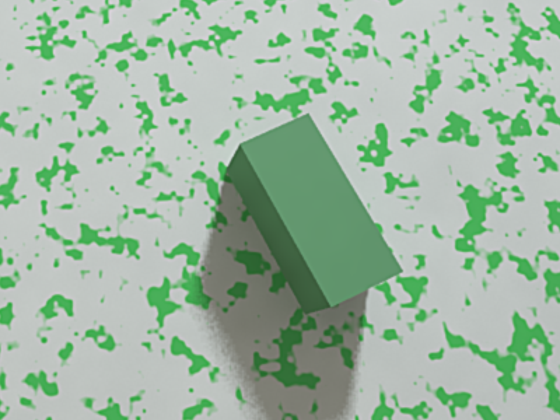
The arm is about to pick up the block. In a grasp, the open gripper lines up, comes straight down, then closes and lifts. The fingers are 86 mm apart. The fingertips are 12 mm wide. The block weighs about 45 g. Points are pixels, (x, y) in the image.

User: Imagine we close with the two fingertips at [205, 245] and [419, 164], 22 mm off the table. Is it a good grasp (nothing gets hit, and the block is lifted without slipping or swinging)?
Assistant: Yes
